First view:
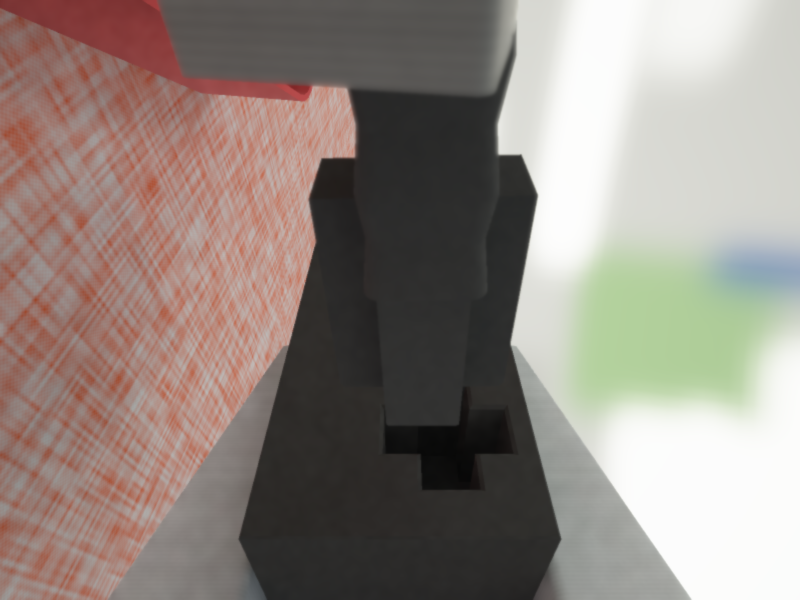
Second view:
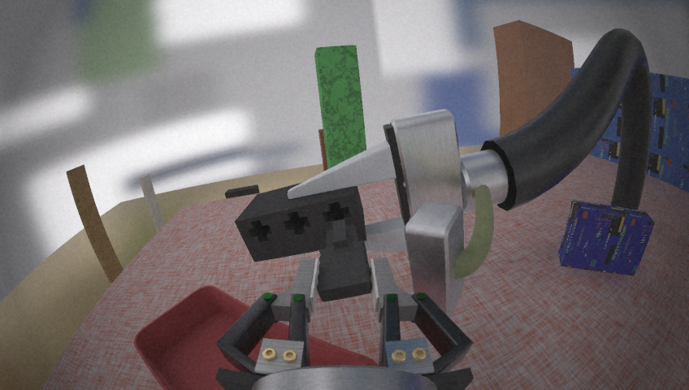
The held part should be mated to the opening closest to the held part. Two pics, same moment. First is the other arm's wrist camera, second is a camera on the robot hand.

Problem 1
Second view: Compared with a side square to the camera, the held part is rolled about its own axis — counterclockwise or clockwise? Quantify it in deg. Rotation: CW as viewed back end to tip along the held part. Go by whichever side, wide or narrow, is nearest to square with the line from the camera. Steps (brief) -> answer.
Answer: Across its tip, its midline runs from (329,234) to (355,228)
Square to the camera, that would run from (328,232) to (355,230)
So it's rolled about 12° counterclockwise
Final answer: Counterclockwise, 12 degrees
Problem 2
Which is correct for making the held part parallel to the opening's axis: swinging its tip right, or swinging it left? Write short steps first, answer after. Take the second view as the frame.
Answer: Tip at (342,231)
50 mm back along its center line: (344,275)
If it were straight, that would be at (340,274)
The difference has a component of 4.1 px right
At about 1.7 px/mm, that's 4.1 / 1.7 = 2.4 mm
Its back end leans asin(2.4 / 50) = 3° that way, so its tip points left
Final answer: Right
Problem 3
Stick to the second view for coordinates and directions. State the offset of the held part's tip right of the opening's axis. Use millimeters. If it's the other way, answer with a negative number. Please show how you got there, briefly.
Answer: Tip at (342,231), opening at (336,214)
Gap along the axis ≈ 20.0 mm
Pushed straight in, it lands at (342,219)
Its miss has a component of 6.0 px right
Scale that way ≈ 1.21 px/mm
Offset = 6.0 / 1.21 = 5.0 mm
Final answer: +5.0
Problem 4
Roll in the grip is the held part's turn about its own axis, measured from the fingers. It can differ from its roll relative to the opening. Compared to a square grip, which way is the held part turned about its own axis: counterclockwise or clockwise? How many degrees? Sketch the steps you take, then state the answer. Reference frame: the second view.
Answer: Across its tip, its midline runs from (329,234) to (355,228)
Square in the fingers, that would run from (328,231) to (355,231)
So it's rolled about 14° counterclockwise
Final answer: Counterclockwise, 14 degrees
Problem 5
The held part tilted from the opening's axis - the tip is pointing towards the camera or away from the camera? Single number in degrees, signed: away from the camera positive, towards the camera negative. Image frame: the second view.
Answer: -1
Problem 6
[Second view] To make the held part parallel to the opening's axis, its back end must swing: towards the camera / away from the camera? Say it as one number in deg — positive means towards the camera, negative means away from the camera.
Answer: +1
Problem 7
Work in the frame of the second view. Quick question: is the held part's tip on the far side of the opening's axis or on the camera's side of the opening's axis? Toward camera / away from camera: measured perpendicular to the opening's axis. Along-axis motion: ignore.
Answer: Far side
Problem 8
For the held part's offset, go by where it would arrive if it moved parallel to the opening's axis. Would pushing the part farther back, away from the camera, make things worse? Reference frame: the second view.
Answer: Yes
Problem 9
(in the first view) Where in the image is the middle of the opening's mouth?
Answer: (446,428)
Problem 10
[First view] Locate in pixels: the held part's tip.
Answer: (420,362)
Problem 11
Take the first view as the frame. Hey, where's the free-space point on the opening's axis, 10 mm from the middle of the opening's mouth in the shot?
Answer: (450,390)
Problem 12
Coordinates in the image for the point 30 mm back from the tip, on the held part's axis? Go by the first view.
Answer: (421,158)
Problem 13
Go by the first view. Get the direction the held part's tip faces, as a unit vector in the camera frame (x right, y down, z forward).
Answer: [0.03, 0.75, 0.66]
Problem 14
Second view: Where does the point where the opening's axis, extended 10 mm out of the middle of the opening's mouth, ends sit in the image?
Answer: (336,220)
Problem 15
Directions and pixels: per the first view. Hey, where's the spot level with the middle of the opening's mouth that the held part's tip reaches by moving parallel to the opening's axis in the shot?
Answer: (417,446)
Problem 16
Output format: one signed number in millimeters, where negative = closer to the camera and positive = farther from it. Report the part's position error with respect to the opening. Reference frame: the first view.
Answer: -4.1
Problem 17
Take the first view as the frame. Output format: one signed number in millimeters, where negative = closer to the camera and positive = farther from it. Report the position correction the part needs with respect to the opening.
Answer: 4.1
